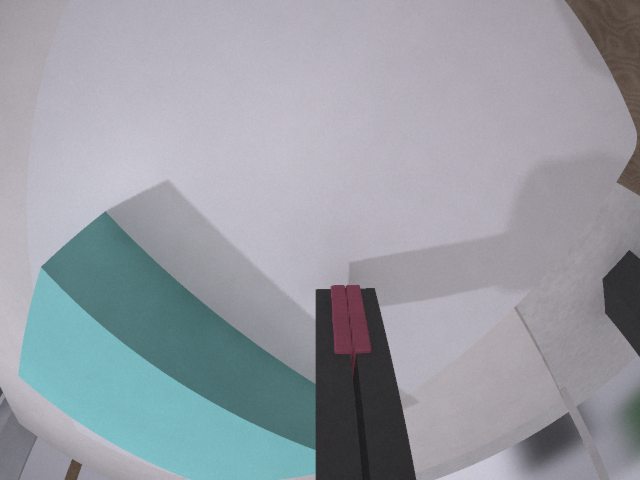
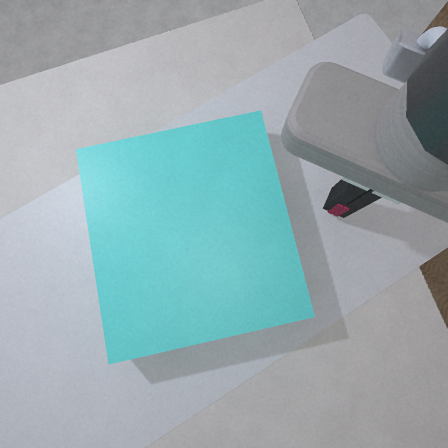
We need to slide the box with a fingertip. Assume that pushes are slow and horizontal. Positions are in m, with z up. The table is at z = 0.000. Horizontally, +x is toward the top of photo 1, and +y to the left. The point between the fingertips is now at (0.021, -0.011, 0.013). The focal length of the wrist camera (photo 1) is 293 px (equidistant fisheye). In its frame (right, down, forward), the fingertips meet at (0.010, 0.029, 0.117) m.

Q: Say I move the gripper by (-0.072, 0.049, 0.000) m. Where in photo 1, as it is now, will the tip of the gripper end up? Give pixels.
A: (252, 395)

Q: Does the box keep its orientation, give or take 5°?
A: No.
